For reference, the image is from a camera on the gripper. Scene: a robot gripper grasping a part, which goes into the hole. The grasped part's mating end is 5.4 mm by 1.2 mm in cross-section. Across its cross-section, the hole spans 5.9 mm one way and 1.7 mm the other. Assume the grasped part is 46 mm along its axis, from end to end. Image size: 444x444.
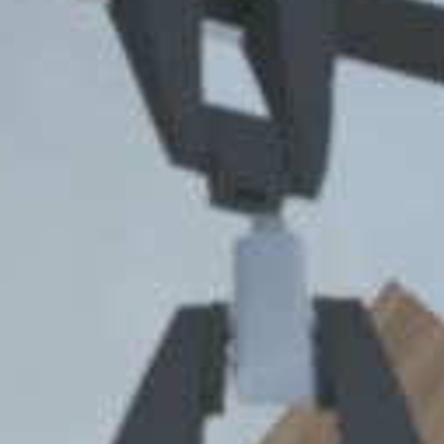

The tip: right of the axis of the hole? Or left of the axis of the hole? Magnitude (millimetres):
right, 2 mm
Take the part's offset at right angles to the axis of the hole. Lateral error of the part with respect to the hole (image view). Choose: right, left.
Right
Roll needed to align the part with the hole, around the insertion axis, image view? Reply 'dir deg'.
cw 20
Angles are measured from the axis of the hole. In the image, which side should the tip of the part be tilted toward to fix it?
Left
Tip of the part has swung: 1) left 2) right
2
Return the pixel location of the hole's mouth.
(249, 194)
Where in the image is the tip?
(267, 218)
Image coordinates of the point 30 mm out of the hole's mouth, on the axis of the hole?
(263, 287)
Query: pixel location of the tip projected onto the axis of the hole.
(253, 217)
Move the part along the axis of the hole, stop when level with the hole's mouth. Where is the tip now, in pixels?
(264, 195)
